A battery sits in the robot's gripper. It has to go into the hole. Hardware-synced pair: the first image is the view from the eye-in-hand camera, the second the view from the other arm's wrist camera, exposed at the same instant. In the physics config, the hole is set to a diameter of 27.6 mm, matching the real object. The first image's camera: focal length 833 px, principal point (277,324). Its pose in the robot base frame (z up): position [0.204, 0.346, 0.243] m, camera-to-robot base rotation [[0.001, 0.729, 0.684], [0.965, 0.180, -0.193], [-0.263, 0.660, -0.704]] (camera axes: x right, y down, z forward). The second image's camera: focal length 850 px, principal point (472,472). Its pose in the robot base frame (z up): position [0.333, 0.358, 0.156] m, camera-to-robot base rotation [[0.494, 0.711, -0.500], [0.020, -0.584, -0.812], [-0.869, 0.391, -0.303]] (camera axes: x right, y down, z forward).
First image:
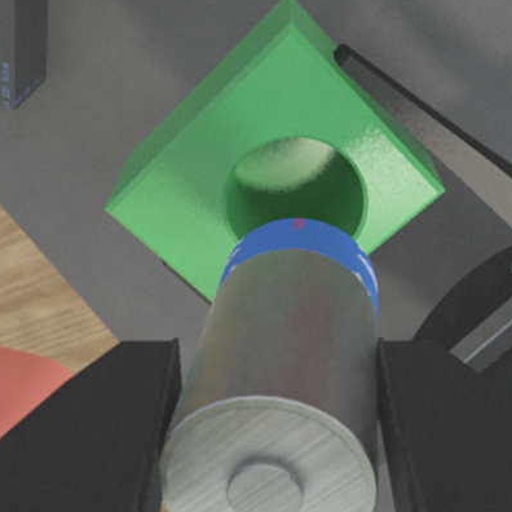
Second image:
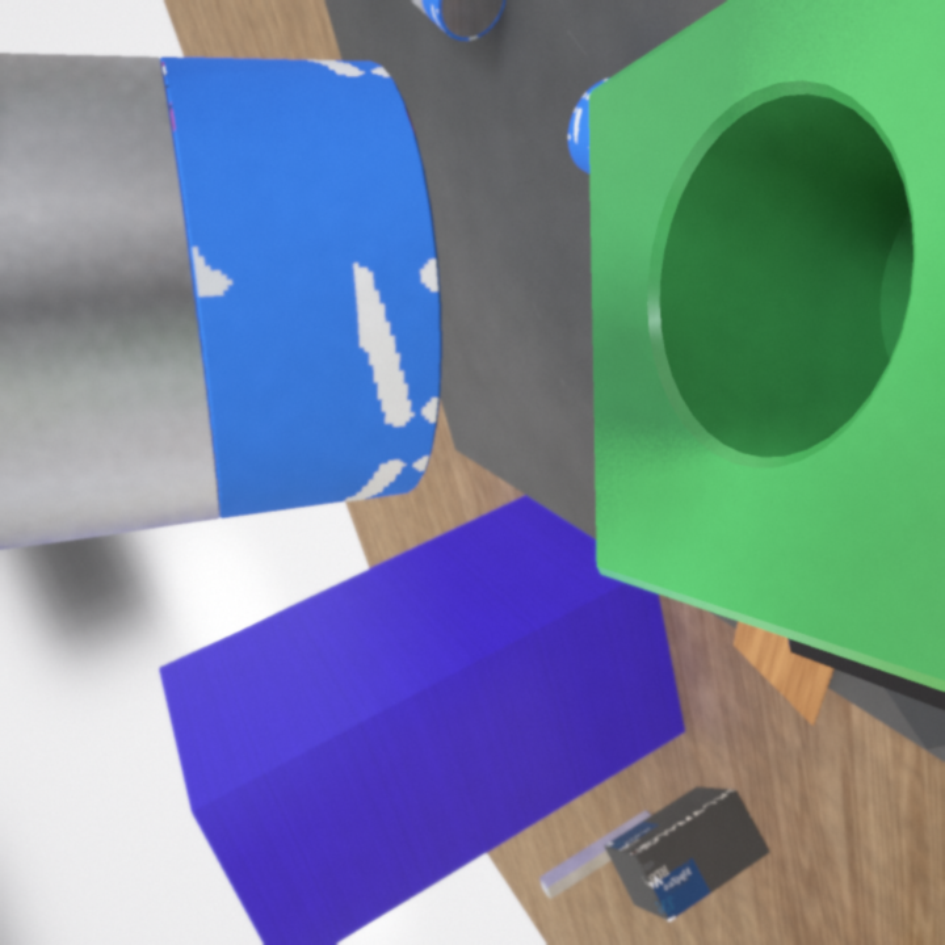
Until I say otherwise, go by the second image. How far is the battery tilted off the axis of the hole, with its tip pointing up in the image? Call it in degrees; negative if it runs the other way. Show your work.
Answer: Tip at (383,289)
20 mm back along its center line: (35,311)
If it were straight, that would be at (29,282)
The difference has a component of 29.2 px down in the image
At about 18.58 px/mm, that's 29.2 / 18.58 = 1.6 mm
Its rear end leans asin(1.6 / 20) = 5° that way, so its tip points up in the image
Final answer: 5
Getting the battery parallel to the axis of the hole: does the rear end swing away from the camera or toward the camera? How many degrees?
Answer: Toward, 4 deg
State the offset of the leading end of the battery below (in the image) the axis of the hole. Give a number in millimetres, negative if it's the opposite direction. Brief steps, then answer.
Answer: Tip at (383,289), hole at (754,283)
Gap along the axis ≈ 31.0 mm
Pushed straight in, it lands at (768,297)
Its miss has a component of 13.3 px down in the image
Scale that way ≈ 13.14 px/mm
Offset = 13.3 / 13.14 = 1.0 mm
Final answer: 1.0
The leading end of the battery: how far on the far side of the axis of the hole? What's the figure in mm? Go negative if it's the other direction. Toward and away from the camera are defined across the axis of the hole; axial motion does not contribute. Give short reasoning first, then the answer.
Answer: The second image: tip at (383,289), hole at (754,283)
The first image: tip at (299,289), hole at (295,206)
Let g be the gap along the axis, d the offset away from the second image's camera, and s the offset downward in the second image
s ≈ 1.0 mm
In the second image it looks 22.3 mm out along the axis: 0.76 g + 0.66 d - 0.01 s = 22.3
In the first image it looks 13.8 mm out along the axis: 0.38 g - 0.77 d + 0.5 s = 13.8
Solving: g = 31.0 mm, d = -1.9 mm
Final answer: -1.9
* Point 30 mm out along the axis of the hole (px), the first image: (298,275)
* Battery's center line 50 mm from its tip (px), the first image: (265,489)
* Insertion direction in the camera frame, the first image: [0.00, -0.51, 0.86]
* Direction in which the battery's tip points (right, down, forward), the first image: [0.10, -0.50, 0.86]
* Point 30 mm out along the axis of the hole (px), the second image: (390,273)
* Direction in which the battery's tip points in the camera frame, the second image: [0.94, -0.13, 0.31]
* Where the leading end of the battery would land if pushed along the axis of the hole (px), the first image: (295,215)
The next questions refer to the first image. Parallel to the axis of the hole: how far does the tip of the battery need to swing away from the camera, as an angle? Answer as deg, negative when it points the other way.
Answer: -1
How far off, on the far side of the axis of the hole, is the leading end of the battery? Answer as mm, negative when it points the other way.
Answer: 2.0
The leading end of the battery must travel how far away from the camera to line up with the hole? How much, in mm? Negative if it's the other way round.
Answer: -2.0
